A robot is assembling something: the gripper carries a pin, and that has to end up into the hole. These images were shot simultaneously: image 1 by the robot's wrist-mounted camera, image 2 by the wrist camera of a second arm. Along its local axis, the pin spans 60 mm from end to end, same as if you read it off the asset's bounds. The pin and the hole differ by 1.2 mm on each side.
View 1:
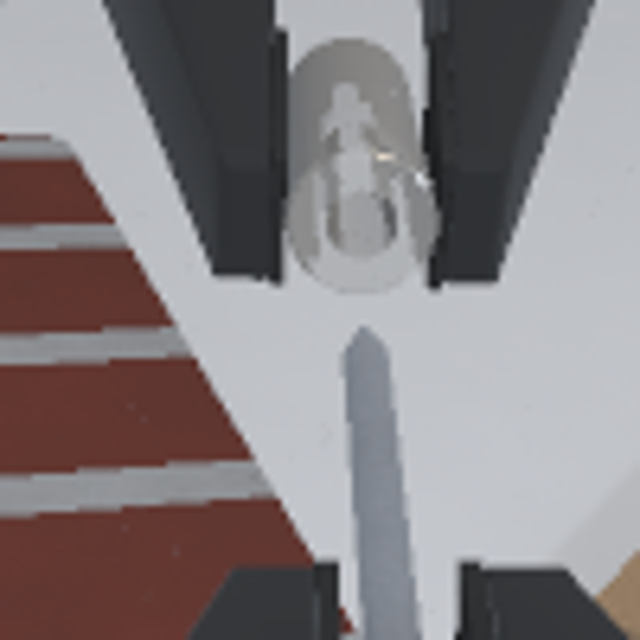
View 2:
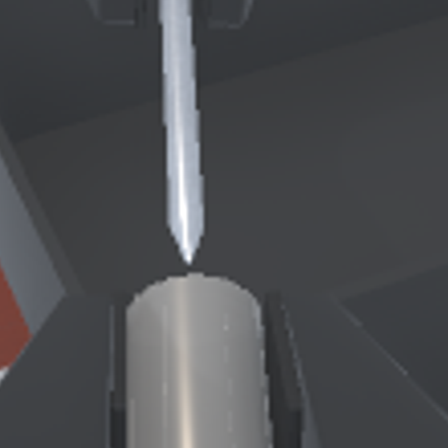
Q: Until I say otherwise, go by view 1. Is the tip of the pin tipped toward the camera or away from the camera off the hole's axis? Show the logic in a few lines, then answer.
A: If it were straight, the pin would be seen about 21° from end-on
It's seen about 25° from end-on
Its rear end leans 25 - 21 = 4° away from the camera, so its tip points toward the camera
So: Toward
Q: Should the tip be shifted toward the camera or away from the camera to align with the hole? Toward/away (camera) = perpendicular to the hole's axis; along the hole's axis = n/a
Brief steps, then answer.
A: View 1: tip at (363, 329), hole at (362, 224)
View 2: tip at (188, 262), hole at (193, 314)
Let g be the gap along the axis, d the offset away from view 1's camera, and s the offset to the right in view 1
s ≈ -0.9 mm
In view 1 it looks 8.0 mm out along the axis: 0.31 g + 0.95 d + 0.01 s = 8.0
In view 2 it looks 5.2 mm out along the axis: 0.8 g - 0.58 d + 0.13 s = 5.2
Solving: g = 10.3 mm, d = 5.1 mm
So: Toward
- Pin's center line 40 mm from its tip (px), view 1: (388, 604)
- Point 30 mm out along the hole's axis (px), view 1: (378, 362)
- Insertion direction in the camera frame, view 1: [0.04, -0.38, 0.92]
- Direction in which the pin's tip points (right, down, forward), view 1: [0.03, -0.44, 0.90]
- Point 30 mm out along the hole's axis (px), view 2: (183, 89)
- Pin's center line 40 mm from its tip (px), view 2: (176, 20)
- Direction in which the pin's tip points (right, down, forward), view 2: [0.00, 0.70, -0.71]
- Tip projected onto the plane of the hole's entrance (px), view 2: (192, 346)
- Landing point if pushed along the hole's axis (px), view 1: (358, 284)
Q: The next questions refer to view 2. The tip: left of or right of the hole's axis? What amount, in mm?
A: Left, 0.2 mm
